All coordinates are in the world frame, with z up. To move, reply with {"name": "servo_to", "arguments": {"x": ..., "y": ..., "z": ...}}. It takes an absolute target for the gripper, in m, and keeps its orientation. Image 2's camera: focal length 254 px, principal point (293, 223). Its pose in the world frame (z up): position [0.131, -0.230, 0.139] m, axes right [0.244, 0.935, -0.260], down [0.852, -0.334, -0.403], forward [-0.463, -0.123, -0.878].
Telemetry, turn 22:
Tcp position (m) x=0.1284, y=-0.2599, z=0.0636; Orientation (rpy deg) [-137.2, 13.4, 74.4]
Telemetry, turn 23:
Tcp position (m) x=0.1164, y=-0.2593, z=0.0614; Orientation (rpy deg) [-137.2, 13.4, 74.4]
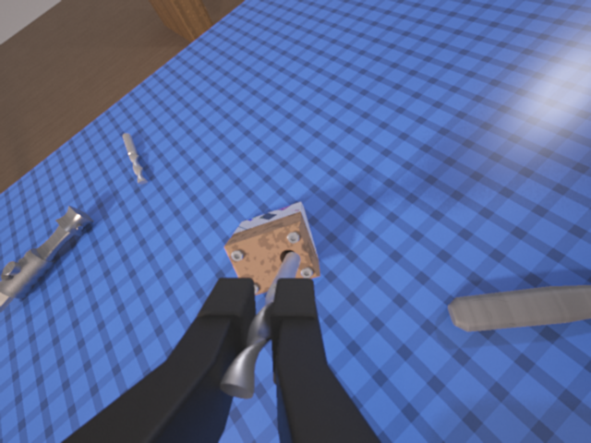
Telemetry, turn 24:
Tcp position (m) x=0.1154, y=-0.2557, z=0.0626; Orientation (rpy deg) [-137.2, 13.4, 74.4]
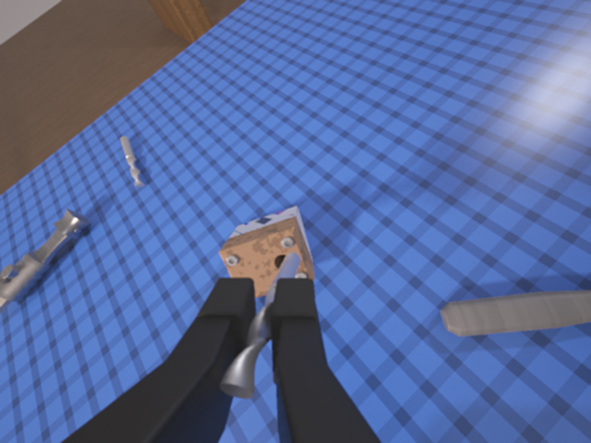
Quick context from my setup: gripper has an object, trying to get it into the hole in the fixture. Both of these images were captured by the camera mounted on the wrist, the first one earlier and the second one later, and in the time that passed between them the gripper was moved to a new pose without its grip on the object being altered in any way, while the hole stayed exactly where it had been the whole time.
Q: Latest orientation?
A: [-137.2, 13.4, 74.4]
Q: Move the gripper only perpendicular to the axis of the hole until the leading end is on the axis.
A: {"name": "servo_to", "arguments": {"x": 0.1177, "y": -0.2626, "z": 0.0602}}
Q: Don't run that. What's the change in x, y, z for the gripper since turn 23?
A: x=-0.0010, y=0.0036, z=0.0012
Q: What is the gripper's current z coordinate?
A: 0.0626
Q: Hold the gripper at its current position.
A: {"name": "servo_to", "arguments": {"x": 0.1154, "y": -0.2557, "z": 0.0626}}
